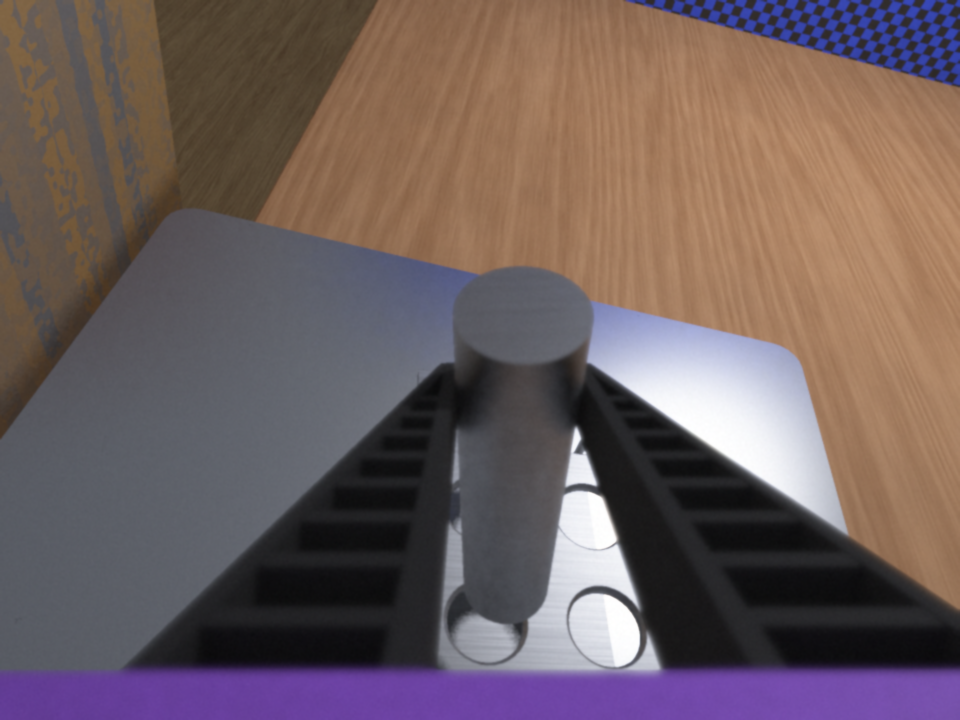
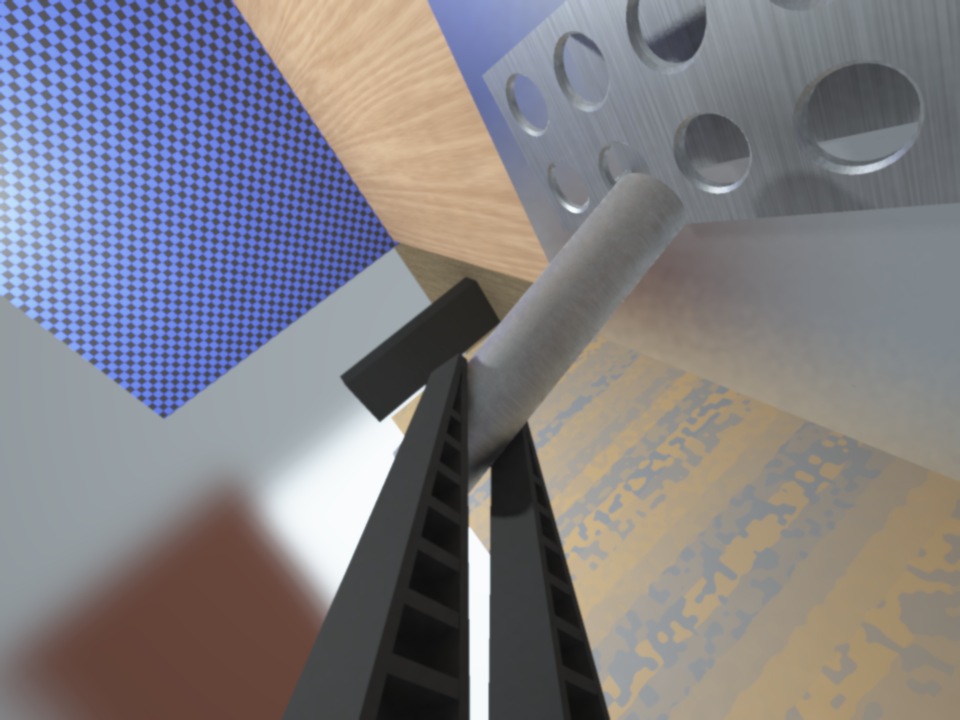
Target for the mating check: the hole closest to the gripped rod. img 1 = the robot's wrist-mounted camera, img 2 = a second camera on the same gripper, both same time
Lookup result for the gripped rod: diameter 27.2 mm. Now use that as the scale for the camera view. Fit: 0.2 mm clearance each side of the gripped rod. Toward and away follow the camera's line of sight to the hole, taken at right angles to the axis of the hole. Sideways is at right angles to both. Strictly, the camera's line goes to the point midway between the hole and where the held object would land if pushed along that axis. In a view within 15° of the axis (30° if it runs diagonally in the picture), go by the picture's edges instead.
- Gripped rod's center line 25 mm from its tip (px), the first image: [508, 545]
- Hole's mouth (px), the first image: [486, 620]
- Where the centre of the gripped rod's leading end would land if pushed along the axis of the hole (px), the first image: [486, 619]
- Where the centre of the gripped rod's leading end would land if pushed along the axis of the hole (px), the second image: [709, 154]
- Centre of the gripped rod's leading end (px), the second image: [649, 204]
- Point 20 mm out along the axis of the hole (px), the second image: [672, 186]
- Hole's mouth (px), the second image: [709, 154]
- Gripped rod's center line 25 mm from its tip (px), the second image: [605, 258]
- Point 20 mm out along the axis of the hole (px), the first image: [498, 597]
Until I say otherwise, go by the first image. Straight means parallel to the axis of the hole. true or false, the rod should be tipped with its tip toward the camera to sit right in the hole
true
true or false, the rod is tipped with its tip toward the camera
false
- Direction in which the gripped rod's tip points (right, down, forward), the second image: [0.64, -0.77, 0.09]
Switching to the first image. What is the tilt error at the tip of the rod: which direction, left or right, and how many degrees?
Right, 10.1°
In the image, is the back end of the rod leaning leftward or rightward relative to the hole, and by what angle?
Leftward, 10.1°
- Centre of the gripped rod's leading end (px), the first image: [505, 582]
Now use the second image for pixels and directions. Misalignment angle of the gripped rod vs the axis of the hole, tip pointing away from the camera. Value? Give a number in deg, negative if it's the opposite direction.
-4.8
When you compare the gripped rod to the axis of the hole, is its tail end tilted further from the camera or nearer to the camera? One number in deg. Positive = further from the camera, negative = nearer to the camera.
4.8
